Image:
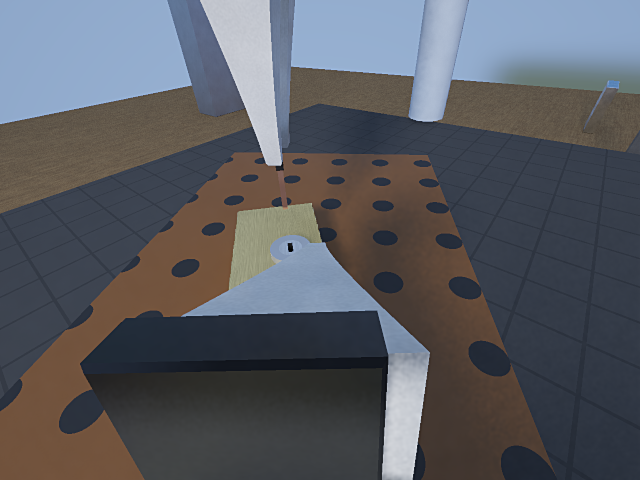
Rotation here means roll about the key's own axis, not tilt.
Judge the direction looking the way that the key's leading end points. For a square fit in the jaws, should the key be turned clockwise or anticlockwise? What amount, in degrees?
clockwise, 12 deg
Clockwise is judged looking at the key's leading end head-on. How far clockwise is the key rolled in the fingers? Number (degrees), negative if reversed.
12
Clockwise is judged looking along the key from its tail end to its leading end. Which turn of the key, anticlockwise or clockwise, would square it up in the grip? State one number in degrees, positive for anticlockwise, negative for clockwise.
-12
